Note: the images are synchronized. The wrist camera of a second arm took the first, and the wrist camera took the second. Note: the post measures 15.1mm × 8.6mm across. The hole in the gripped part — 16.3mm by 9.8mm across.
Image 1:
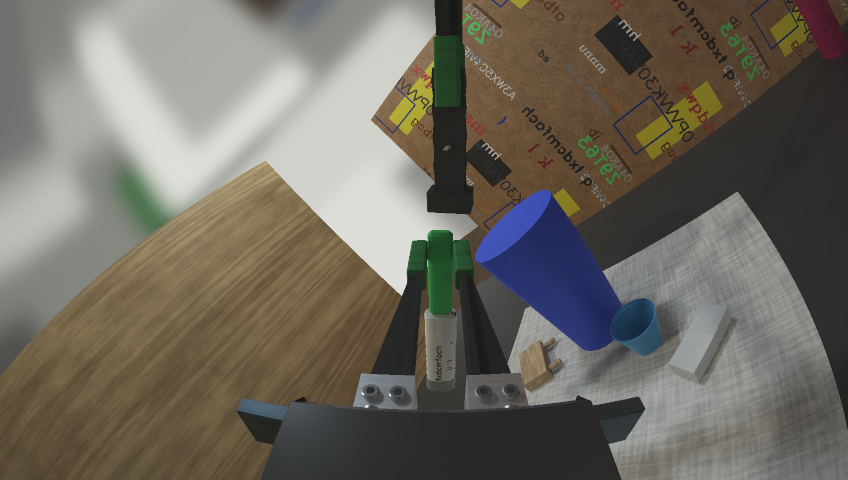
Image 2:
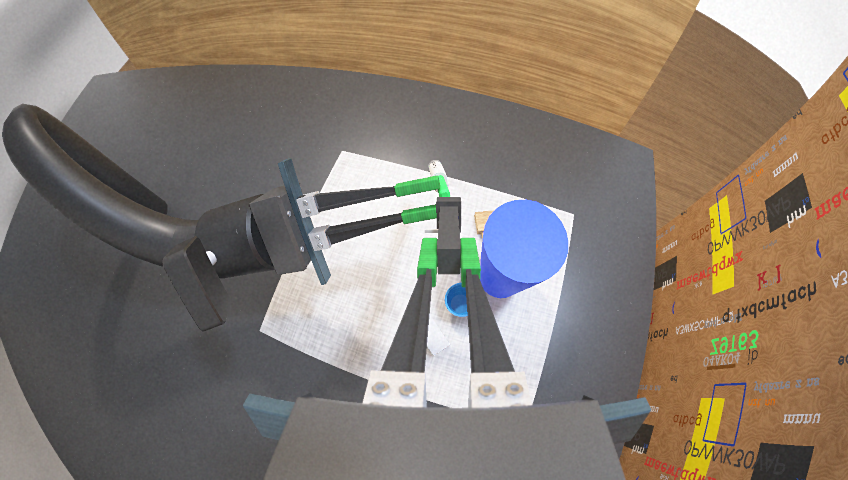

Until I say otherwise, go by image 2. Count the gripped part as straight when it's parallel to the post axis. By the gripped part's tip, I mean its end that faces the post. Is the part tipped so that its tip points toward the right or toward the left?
Its tip points toward the right.
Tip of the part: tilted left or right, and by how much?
Right by 5.7°
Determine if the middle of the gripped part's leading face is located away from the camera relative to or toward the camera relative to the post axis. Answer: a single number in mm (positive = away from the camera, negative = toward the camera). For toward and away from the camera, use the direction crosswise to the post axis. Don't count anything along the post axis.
6.3
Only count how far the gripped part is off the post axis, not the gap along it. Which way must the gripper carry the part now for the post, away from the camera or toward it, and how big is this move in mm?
Toward the camera, 6.3 mm.
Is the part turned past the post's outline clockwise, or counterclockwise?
clockwise
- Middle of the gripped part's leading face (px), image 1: (450, 208)
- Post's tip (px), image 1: (440, 231)
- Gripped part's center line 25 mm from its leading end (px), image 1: (450, 165)
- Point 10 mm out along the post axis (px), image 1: (439, 214)
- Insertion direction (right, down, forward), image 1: [0.02, 0.95, 0.32]
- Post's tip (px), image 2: (445, 199)
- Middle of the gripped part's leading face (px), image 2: (448, 212)
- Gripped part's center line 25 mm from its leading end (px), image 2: (448, 224)
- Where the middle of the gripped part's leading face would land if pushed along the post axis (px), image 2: (447, 206)
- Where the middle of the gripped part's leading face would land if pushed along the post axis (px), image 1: (450, 231)
